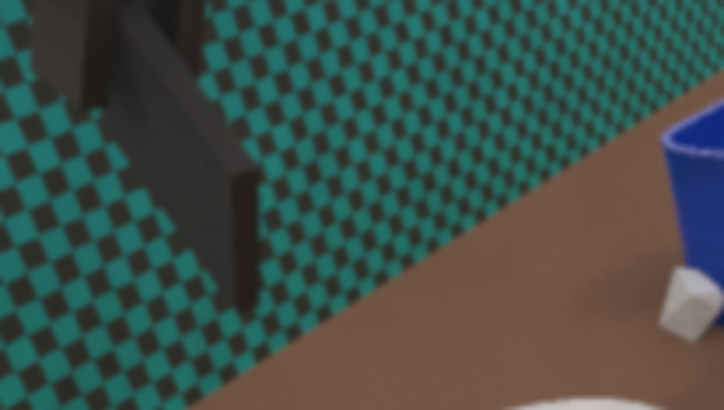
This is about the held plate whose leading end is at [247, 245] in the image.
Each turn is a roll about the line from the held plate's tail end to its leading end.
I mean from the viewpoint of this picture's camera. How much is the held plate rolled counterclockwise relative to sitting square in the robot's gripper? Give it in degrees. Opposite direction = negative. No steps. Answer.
19
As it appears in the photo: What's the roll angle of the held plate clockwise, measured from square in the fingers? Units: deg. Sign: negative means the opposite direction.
-19
